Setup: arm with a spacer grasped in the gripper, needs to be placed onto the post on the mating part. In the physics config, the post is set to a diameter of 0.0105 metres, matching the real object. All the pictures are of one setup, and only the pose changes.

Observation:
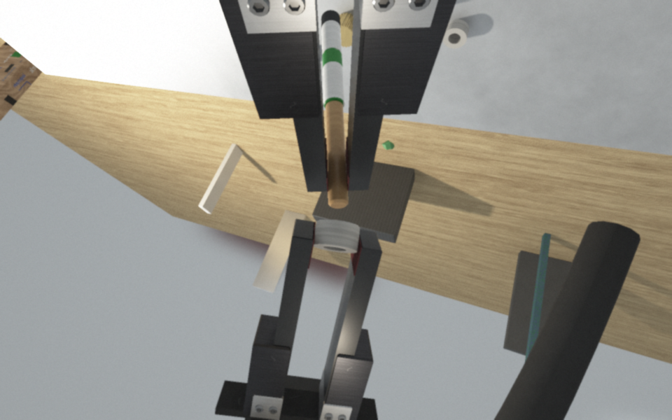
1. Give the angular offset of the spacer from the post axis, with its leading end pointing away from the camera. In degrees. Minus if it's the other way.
-8.9

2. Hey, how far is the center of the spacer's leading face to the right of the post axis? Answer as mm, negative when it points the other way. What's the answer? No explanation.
-0.5

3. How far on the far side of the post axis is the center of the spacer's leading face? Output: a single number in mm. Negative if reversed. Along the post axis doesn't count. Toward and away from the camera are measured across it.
3.2
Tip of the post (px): (338, 205)

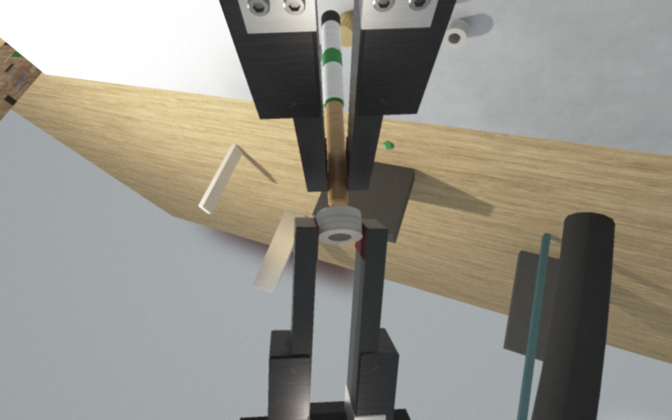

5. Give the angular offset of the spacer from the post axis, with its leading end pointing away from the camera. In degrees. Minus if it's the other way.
0.0

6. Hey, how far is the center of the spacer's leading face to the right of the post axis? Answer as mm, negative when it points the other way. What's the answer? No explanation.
0.0

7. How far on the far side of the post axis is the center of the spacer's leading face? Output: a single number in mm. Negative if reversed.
0.0
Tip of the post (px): (338, 205)

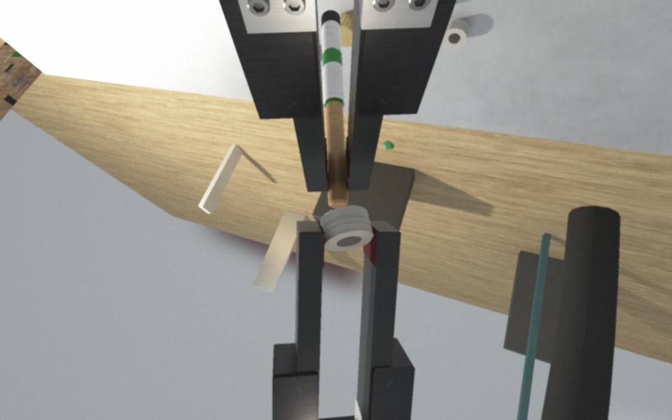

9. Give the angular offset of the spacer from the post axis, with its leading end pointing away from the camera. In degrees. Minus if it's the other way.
3.0

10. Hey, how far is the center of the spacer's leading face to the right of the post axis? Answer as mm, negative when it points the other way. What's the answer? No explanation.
2.2

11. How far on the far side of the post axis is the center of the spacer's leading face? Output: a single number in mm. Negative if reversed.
-13.5
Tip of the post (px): (338, 205)

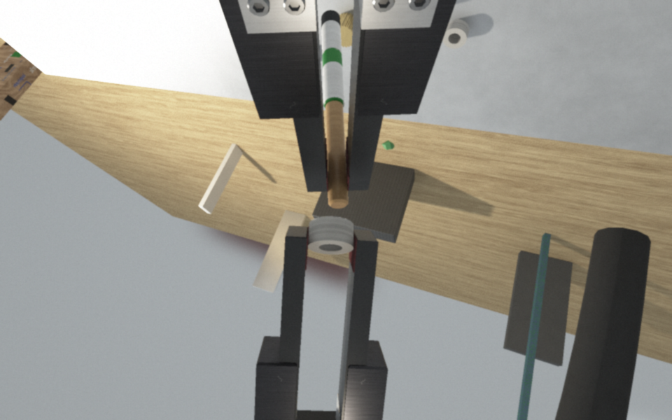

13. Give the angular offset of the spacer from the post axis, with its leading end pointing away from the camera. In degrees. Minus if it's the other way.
0.6

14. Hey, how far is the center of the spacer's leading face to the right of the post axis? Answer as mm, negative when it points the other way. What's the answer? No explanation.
-4.0

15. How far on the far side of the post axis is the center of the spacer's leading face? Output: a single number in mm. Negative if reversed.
2.0
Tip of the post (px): (338, 205)

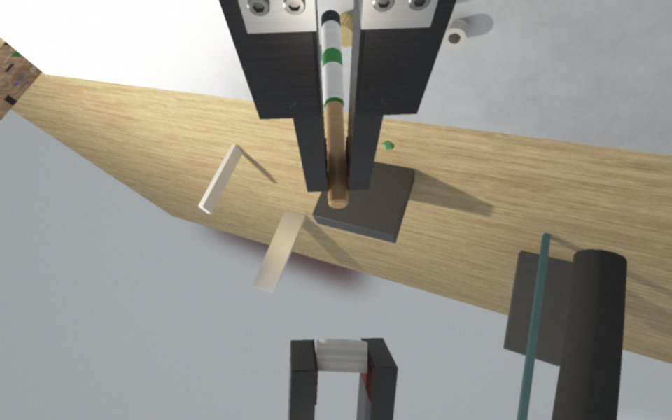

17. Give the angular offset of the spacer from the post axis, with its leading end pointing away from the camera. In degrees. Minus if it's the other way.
1.0

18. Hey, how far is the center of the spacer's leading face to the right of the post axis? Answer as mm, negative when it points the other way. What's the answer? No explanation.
-0.9

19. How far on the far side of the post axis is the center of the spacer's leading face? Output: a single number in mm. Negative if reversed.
2.9
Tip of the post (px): (338, 205)

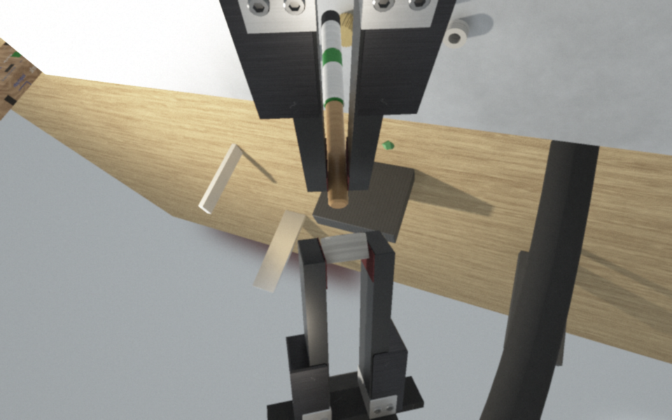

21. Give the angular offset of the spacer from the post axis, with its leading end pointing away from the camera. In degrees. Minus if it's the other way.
-15.4

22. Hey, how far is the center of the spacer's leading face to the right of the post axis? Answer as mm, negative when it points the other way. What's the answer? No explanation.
1.7

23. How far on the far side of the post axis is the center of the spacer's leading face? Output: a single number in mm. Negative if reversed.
0.1
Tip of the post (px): (338, 205)

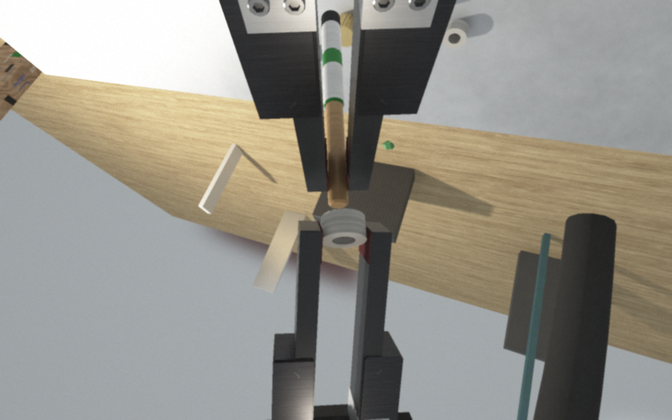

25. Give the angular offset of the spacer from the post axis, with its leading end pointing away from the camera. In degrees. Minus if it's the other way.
1.5

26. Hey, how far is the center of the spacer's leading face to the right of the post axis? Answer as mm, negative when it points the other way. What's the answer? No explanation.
1.9

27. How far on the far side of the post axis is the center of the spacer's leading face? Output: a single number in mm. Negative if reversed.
0.3
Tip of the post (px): (338, 205)
